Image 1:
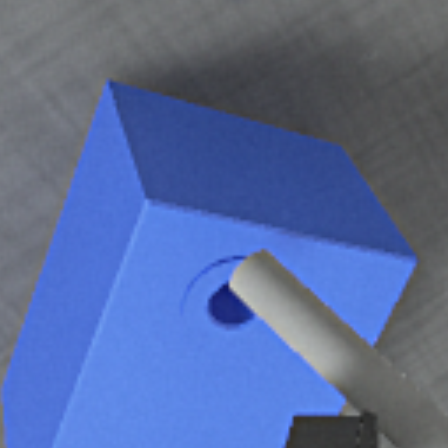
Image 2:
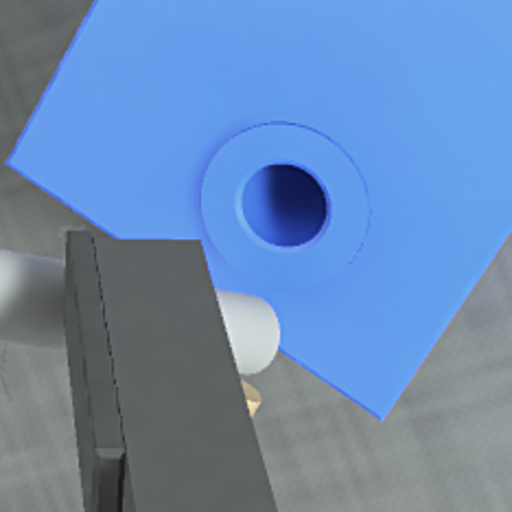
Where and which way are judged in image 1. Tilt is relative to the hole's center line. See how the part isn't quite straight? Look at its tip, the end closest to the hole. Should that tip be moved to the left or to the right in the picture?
Right
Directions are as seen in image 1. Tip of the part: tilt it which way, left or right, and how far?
21° to the right
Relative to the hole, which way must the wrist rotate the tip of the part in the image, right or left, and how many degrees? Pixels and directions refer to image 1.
Right, 21 degrees
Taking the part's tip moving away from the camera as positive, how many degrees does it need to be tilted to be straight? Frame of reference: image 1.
23°
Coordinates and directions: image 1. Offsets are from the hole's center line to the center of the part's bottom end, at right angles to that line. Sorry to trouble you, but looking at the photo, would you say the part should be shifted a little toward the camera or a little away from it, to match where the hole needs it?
away
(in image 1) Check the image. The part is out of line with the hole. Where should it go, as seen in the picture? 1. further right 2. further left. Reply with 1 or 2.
2
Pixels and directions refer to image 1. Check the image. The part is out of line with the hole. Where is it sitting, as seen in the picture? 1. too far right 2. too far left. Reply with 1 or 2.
1
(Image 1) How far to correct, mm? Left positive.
4 mm
